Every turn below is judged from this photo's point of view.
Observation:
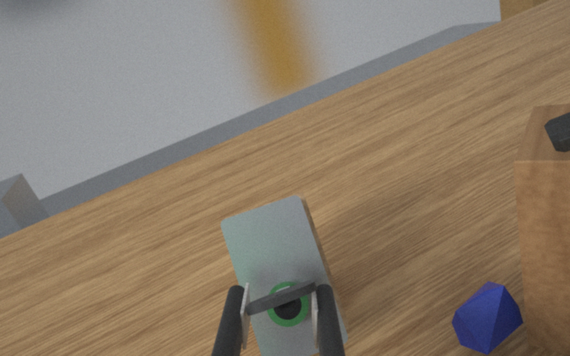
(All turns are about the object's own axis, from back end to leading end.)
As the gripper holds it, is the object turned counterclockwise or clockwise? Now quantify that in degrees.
counterclockwise, 19°
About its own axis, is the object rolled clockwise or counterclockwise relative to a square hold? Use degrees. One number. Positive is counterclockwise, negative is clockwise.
19
